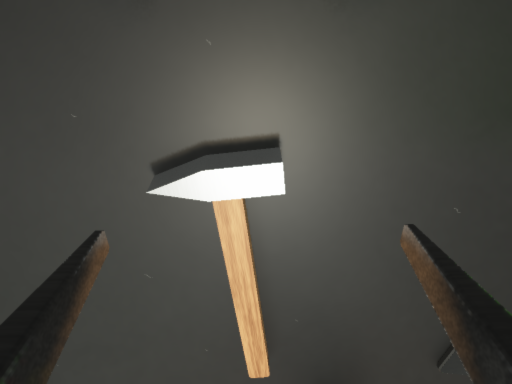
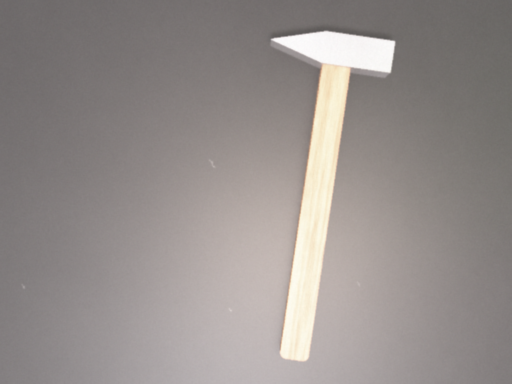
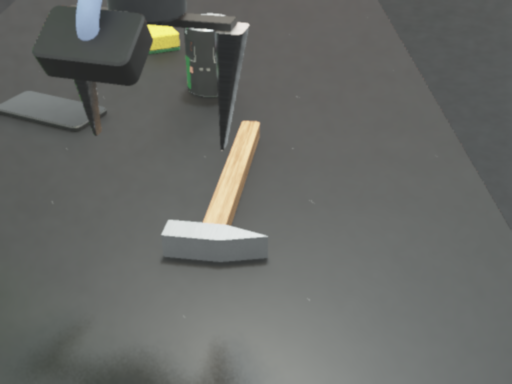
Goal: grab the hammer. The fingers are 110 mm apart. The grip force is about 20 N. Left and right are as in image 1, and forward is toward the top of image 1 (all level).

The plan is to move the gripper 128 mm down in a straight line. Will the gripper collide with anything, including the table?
No
